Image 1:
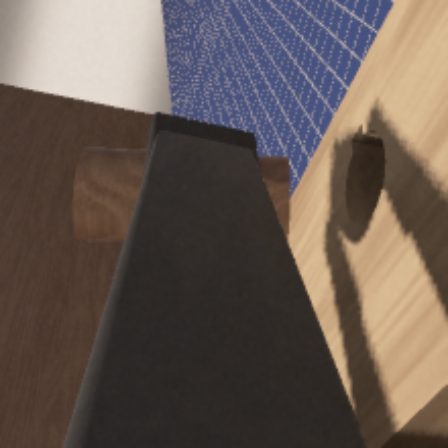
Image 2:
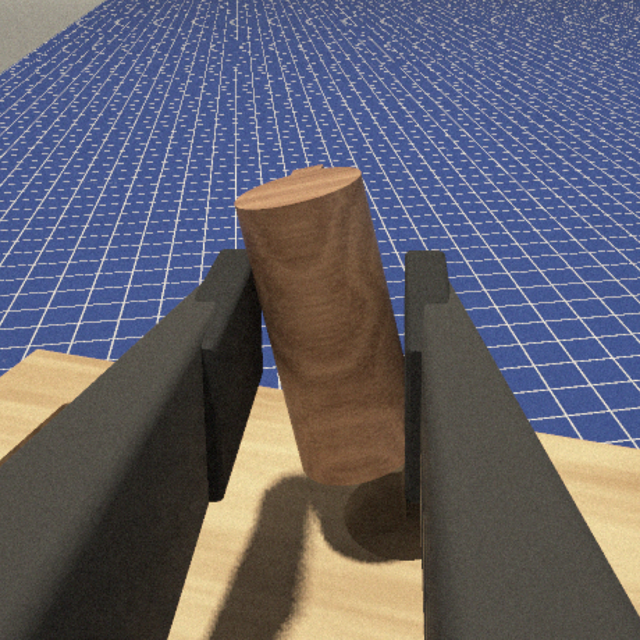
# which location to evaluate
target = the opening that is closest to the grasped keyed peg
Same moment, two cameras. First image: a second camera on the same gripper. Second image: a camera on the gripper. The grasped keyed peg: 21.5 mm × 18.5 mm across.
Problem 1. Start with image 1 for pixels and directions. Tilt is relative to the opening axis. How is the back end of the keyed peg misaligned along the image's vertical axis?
Tilted down

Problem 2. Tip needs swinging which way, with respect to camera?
Away from the camera.

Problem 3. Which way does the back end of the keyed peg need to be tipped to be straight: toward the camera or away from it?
The back end needs to be tipped toward the camera.

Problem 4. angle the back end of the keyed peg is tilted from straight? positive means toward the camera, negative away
-11°

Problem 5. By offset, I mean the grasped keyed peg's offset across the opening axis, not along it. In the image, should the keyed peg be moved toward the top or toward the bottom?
Top

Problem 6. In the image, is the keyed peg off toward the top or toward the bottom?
Bottom

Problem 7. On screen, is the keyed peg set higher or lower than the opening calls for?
lower
